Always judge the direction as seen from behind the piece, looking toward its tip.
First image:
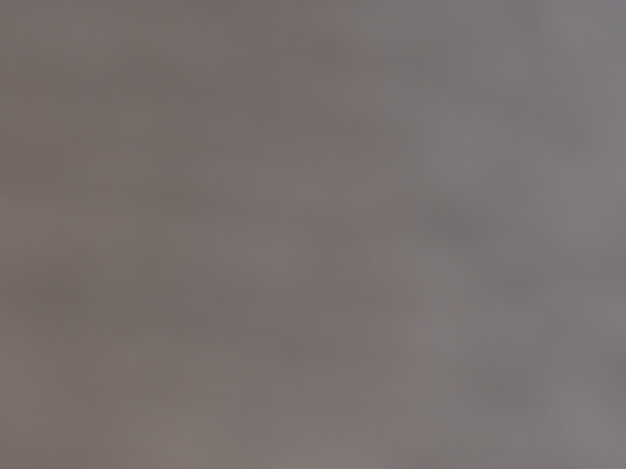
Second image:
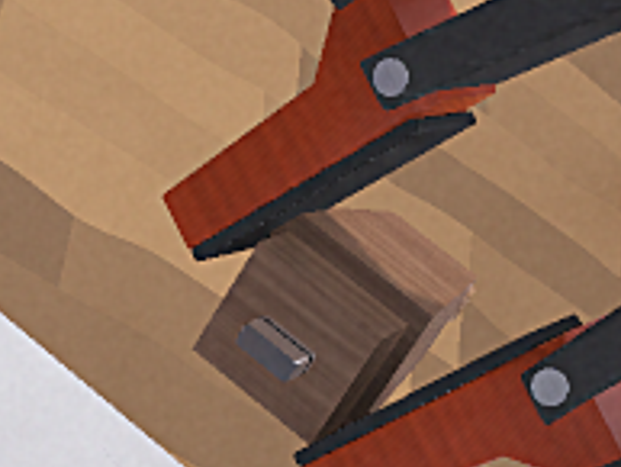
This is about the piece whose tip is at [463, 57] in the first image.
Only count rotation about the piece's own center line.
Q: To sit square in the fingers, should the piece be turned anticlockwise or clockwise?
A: Anticlockwise

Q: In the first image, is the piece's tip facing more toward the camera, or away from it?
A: Away

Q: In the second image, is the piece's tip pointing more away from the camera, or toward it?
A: Toward
